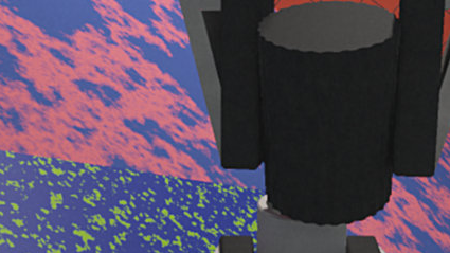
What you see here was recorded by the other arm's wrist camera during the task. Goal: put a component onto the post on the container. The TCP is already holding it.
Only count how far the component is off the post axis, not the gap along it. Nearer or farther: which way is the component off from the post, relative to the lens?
Nearer

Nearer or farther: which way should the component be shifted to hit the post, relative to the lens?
Farther

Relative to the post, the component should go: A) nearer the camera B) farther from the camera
B

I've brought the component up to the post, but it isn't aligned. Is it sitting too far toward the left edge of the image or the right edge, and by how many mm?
The right edge, 4.4 mm

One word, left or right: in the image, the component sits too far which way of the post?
right

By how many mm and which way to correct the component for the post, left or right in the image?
4.4 mm left

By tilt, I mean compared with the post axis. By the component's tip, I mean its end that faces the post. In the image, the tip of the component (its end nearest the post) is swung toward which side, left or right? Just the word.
right

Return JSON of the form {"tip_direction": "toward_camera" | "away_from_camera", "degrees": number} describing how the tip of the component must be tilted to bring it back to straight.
{"tip_direction": "toward_camera", "degrees": 13}
